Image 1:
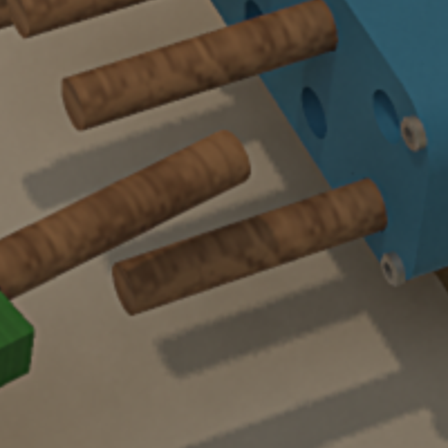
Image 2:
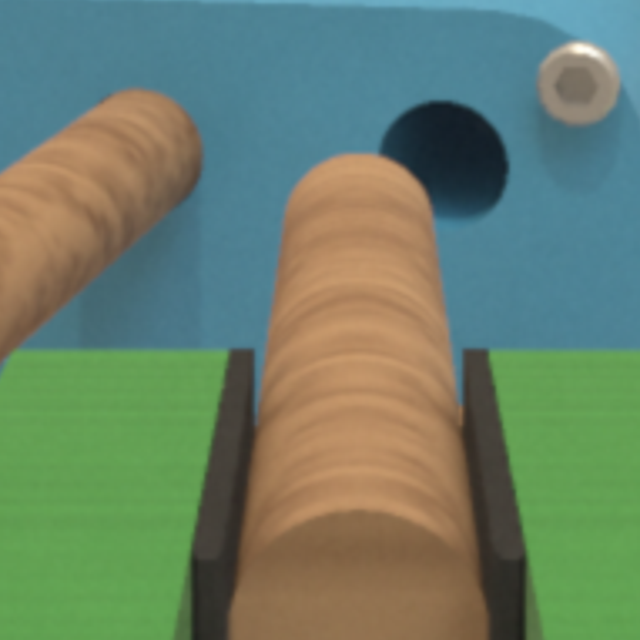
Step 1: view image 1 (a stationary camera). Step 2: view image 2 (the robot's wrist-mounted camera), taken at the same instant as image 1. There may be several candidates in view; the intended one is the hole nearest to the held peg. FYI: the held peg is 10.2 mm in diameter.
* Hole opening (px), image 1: [386, 116]
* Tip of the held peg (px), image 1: [232, 156]
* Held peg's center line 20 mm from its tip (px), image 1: [144, 200]
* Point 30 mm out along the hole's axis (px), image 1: [239, 165]
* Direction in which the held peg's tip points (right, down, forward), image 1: [0.78, -0.35, 0.52]
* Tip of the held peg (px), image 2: [358, 227]
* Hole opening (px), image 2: [443, 165]
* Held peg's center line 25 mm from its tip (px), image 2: [358, 306]
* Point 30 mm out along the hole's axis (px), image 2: [365, 263]
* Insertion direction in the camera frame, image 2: [0.21, -0.21, 0.96]
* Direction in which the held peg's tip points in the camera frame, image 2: [0.00, -0.15, 0.99]
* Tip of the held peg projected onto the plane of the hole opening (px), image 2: [440, 128]
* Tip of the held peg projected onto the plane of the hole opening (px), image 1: [387, 105]
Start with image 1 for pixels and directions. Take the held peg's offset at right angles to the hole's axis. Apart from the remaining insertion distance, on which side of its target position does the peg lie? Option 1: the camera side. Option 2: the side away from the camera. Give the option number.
1
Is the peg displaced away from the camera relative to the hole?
No
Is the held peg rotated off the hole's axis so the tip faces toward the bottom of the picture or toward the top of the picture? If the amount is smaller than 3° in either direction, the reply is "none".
Up
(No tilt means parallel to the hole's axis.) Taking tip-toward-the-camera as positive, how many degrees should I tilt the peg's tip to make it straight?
10 degrees
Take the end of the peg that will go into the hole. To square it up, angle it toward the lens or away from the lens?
Toward the lens
